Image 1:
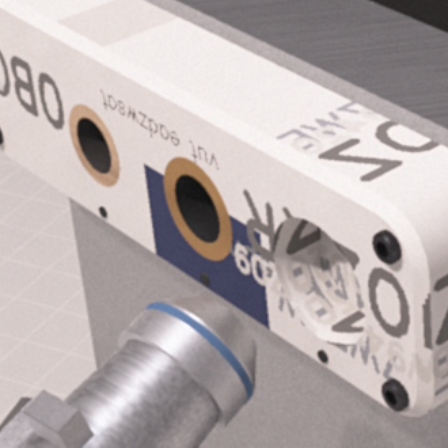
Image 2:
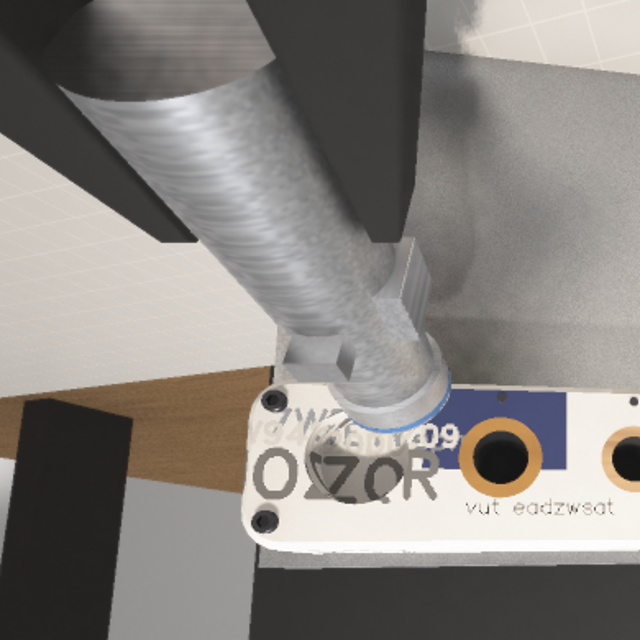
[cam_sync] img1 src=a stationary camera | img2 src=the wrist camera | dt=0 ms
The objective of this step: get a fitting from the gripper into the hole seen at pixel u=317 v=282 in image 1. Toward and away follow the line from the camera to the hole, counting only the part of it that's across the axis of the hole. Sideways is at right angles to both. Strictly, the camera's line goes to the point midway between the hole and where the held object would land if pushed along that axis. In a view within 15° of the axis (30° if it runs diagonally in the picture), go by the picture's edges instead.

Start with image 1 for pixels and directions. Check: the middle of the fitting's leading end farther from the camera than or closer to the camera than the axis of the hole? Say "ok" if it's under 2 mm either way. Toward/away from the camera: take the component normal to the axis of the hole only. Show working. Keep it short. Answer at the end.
Image 1: tip at [223, 324], hole at [317, 282]
Image 2: tip at [407, 404], hole at [357, 455]
Let g be the gap along the axis, d the offset away from image 1's camera, and s the offset downward in image 1
s ≈ -1.2 mm
In image 1 it looks 14.5 mm out along the axis: 0.87 g + 0.5 d = 14.5
In image 2 it looks -13.1 mm across the axis (down is positive): -0.96 d - 0.28 s = -13.1
Solving: g = 8.6 mm, d = 14.0 mm
=> Farther
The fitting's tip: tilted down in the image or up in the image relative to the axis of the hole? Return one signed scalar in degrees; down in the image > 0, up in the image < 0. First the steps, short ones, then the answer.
Tip at [223, 324]
20 mm back along its center line: [128, 430]
If it were straight, that would be at [104, 390]
The difference has a component of 46.3 px down in the image
At about 7.38 px/mm, that's 46.3 / 7.38 = 6.3 mm
Its tail end leans asin(6.3 / 20) = 18° that way, so its tip points up in the image
=> -18
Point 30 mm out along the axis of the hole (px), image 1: [137, 383]
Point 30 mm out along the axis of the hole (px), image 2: [289, 412]
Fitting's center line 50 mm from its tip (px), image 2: [244, 136]
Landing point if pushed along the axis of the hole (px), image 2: [417, 417]
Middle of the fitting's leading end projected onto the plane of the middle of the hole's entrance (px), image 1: [271, 298]
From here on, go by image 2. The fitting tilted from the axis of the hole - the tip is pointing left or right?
Right
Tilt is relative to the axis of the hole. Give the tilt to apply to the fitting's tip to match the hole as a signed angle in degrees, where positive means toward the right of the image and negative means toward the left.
-8°
